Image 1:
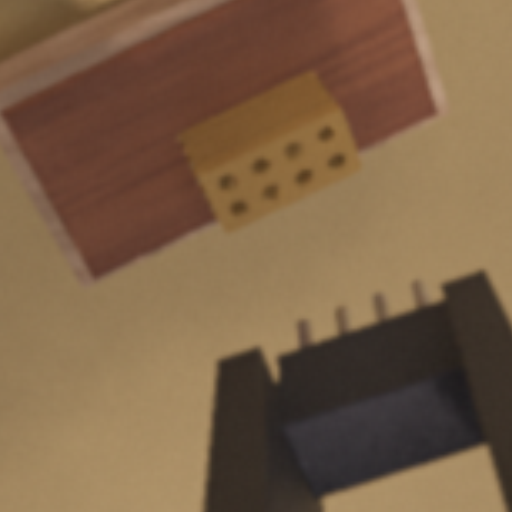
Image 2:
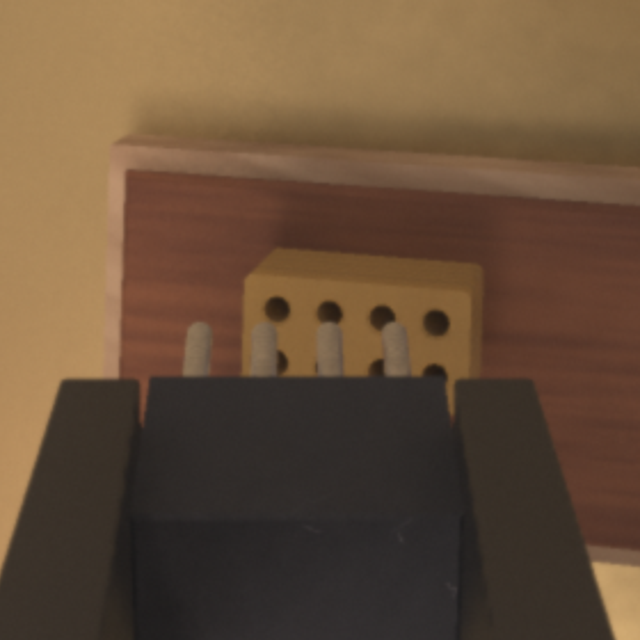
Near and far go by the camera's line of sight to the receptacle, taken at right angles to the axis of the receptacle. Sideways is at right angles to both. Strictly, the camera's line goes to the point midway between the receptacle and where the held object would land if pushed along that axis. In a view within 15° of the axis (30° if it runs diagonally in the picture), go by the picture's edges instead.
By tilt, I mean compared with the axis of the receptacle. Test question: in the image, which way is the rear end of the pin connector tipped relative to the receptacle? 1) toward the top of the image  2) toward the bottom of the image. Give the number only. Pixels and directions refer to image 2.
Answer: 2
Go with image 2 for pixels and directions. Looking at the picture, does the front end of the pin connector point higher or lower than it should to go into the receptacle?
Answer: higher
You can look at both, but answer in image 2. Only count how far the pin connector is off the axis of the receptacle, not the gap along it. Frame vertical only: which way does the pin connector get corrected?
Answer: Toward the bottom
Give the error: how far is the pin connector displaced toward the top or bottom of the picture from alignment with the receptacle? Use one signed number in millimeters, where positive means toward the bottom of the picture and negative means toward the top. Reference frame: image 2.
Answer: -6.1 mm
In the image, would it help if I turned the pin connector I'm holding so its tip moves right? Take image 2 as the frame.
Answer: Yes
